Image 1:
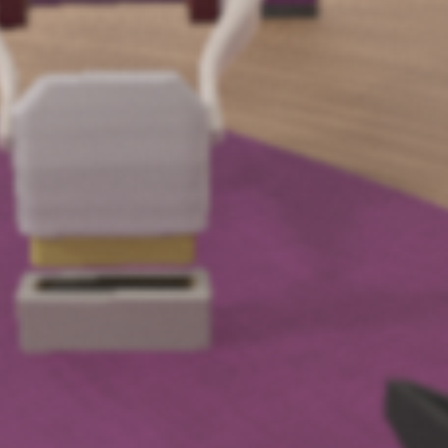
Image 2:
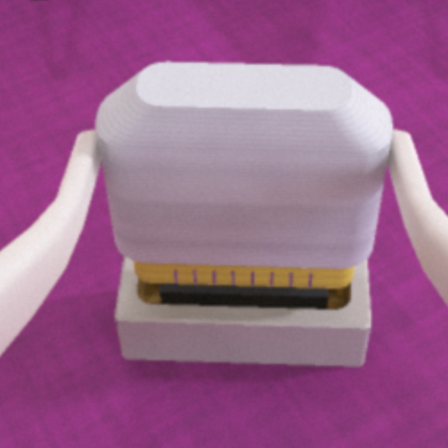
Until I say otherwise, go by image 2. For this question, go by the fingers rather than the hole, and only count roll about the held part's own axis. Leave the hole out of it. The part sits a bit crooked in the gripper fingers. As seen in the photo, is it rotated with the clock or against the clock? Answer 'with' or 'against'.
with
